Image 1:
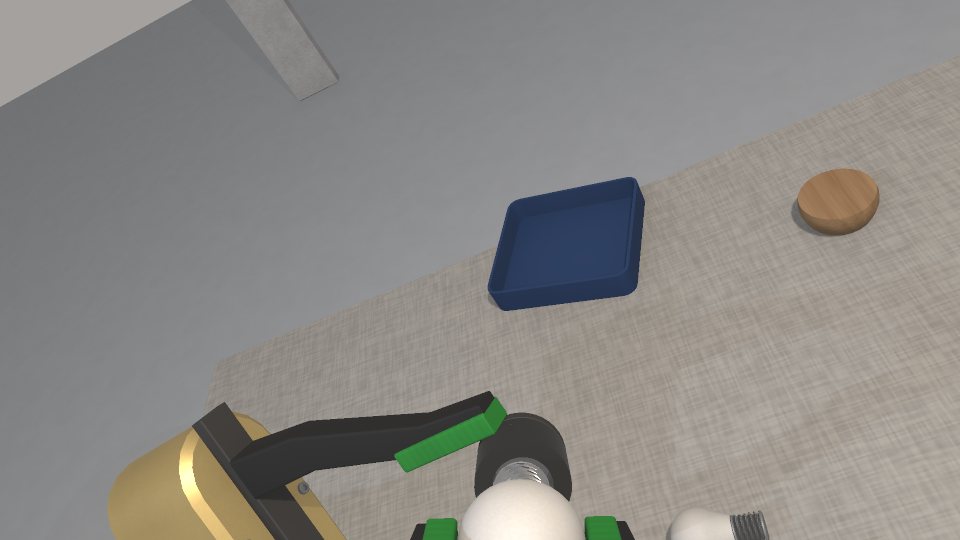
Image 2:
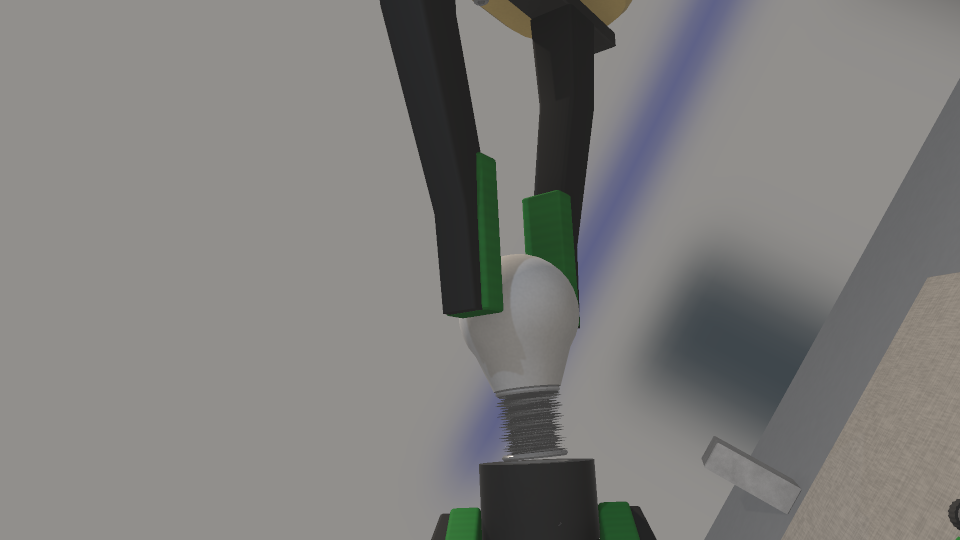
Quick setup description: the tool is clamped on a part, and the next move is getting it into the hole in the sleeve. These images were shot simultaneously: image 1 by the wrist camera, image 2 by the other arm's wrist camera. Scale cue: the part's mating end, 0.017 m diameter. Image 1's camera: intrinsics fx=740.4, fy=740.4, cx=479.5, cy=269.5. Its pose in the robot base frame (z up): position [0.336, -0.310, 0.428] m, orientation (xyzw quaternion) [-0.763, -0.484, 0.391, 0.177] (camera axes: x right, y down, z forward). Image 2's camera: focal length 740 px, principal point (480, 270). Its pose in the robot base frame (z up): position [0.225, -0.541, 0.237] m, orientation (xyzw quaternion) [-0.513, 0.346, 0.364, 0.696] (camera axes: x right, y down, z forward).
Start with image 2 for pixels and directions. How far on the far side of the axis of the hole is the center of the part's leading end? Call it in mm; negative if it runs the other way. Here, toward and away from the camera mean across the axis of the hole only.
-0.4
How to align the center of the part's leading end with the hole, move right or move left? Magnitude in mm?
right, 0.2 mm
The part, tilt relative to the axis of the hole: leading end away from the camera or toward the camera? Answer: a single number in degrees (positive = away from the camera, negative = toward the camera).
-1.0
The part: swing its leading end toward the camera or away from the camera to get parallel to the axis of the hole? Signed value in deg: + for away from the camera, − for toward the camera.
1.0
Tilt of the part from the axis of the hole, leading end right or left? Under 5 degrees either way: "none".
none
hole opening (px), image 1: (523, 486)
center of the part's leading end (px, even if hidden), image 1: (521, 487)
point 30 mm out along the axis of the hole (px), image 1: (525, 538)
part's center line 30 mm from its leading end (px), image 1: (521, 534)
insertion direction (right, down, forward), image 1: [0.04, -0.15, 0.99]
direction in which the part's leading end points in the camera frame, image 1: [0.06, -0.10, 0.99]
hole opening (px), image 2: (536, 461)
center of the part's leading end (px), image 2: (535, 458)
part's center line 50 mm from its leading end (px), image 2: (512, 263)
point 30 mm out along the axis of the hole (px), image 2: (529, 340)
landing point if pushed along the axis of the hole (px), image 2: (535, 461)
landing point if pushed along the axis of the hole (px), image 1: (521, 486)
